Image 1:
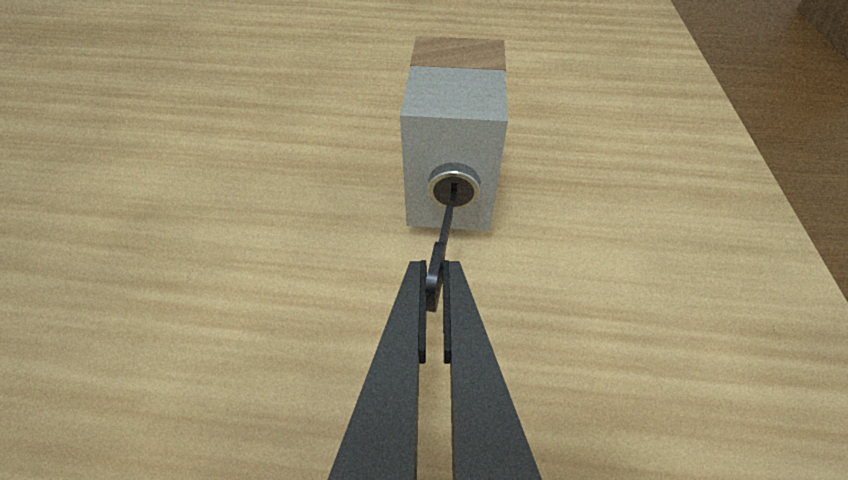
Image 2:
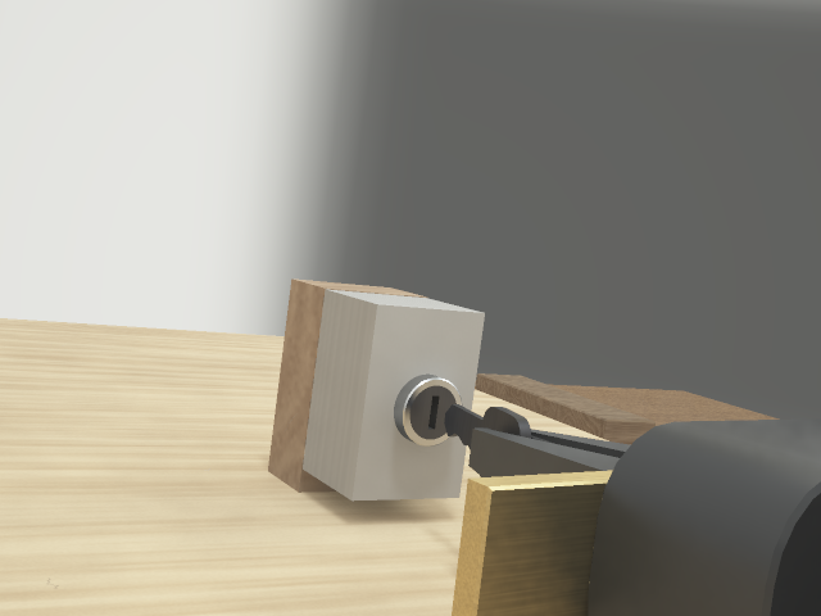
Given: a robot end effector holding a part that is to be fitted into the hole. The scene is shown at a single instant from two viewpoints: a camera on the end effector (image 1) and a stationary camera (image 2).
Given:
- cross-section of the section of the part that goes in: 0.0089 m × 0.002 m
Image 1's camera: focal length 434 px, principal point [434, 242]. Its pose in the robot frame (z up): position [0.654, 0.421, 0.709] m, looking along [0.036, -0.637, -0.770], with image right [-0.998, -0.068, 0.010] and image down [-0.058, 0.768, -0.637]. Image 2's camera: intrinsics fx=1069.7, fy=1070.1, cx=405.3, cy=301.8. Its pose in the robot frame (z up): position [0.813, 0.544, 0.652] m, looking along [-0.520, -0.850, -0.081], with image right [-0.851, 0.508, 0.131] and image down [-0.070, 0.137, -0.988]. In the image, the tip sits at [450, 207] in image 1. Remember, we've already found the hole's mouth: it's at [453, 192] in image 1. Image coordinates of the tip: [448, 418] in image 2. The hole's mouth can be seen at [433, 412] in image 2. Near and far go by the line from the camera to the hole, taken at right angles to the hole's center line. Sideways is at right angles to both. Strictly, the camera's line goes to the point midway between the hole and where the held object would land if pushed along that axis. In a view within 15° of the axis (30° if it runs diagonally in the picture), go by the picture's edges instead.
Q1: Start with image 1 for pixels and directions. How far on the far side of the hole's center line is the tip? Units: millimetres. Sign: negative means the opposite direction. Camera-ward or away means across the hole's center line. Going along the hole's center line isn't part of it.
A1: -0.4
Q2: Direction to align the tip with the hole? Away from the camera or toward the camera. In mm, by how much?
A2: Away, 0.4 mm
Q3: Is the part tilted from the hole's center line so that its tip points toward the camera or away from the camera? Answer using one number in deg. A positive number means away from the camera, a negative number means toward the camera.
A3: -1
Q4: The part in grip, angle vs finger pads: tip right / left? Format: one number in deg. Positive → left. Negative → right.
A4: -10
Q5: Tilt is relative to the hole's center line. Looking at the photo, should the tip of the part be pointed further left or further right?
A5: It should be pointed further left.
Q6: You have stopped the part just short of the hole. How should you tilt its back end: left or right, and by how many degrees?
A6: Right, 6°
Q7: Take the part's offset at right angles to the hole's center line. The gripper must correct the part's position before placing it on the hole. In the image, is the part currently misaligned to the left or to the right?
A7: To the left
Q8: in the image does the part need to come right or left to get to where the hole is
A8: right
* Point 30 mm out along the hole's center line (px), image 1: [449, 257]
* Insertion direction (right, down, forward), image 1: [0.07, -0.77, 0.64]
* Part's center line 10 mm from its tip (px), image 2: [465, 427]
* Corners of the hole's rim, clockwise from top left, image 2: [432, 395], [439, 396], [434, 429], [427, 429]
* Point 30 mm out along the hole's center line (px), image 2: [497, 440]
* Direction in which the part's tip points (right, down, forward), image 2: [-0.41, -0.15, 0.90]
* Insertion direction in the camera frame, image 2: [-0.50, -0.14, 0.85]
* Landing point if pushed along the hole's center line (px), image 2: [431, 411]
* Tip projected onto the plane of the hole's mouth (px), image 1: [451, 191]
